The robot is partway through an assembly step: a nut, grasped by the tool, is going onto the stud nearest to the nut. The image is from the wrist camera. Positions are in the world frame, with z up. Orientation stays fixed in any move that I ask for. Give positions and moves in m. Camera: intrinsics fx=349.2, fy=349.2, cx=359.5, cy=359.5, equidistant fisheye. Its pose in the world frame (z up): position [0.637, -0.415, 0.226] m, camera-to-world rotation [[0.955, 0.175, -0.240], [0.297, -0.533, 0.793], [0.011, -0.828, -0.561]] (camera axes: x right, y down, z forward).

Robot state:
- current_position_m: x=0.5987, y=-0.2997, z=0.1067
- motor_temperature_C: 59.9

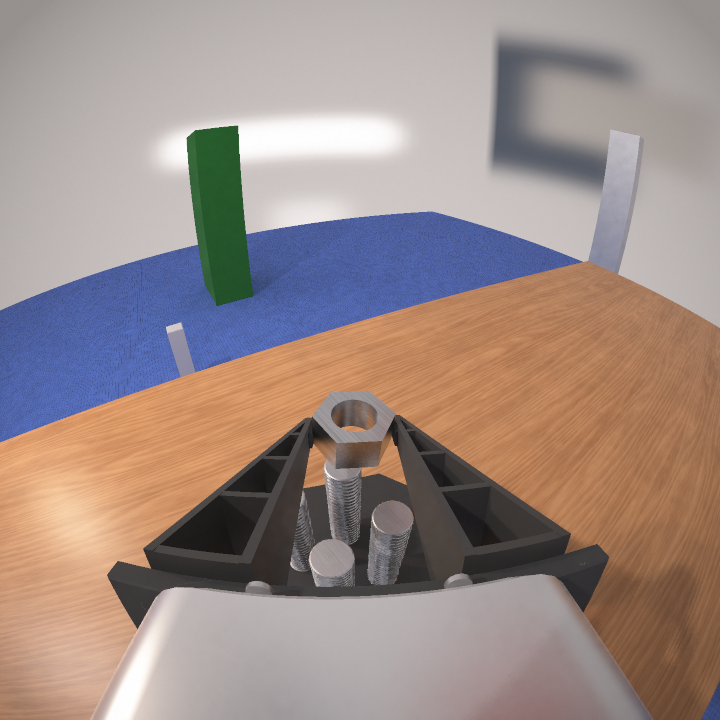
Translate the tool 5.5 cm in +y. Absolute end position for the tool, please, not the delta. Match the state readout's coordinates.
x=0.5987, y=-0.2447, z=0.1067
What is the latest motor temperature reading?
59.9 C
